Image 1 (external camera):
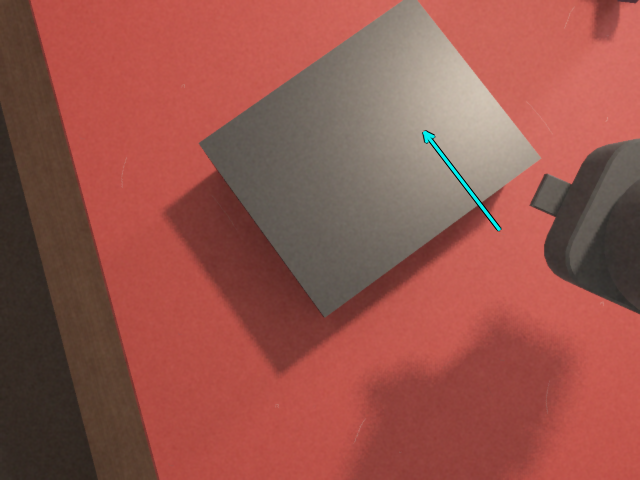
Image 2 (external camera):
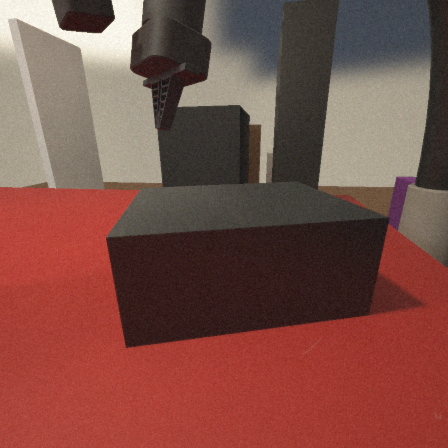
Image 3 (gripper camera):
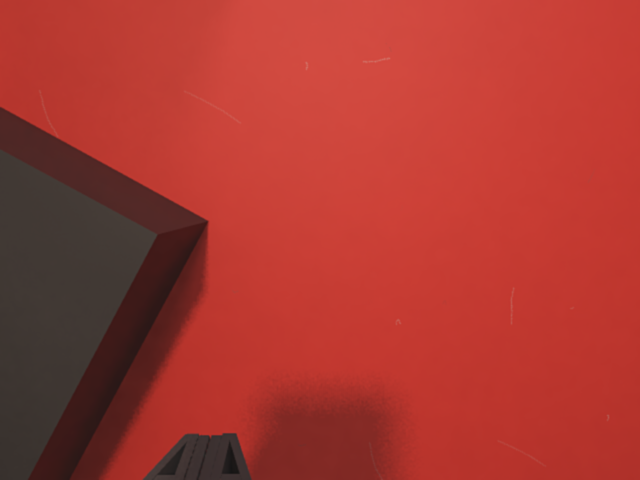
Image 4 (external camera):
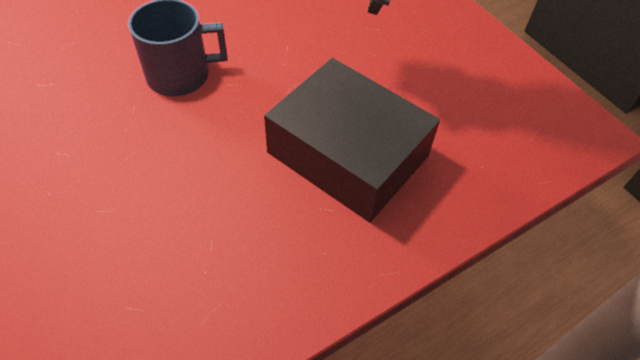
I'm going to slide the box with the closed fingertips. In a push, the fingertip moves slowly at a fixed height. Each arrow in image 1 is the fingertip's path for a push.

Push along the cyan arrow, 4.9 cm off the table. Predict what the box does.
It slides, and turns counterclockwise by about 25° (seen from above).
